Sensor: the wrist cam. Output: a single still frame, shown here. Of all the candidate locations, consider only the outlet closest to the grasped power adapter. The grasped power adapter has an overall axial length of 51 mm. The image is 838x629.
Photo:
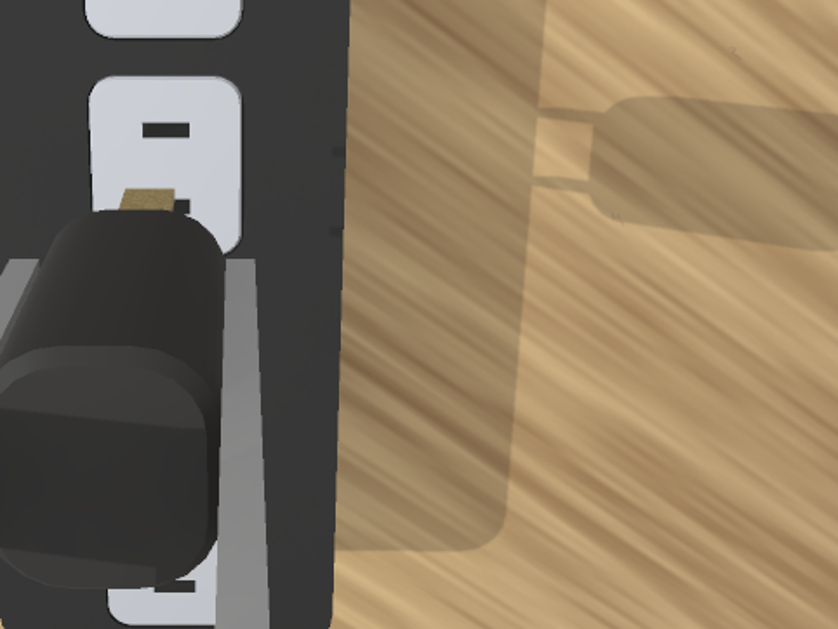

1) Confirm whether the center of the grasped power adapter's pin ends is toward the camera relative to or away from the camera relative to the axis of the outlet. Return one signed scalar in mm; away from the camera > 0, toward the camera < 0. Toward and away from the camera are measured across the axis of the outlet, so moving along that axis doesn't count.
-0.2
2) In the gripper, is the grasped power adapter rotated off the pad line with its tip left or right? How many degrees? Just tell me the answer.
0°
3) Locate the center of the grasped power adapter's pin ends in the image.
(151, 239)
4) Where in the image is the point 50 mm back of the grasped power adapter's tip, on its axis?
(100, 473)
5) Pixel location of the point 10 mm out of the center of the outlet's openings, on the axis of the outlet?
(161, 190)
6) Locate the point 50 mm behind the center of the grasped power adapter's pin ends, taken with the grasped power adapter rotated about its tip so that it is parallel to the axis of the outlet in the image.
(99, 473)
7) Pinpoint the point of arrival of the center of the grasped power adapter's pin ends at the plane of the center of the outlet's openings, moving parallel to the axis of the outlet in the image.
(167, 168)
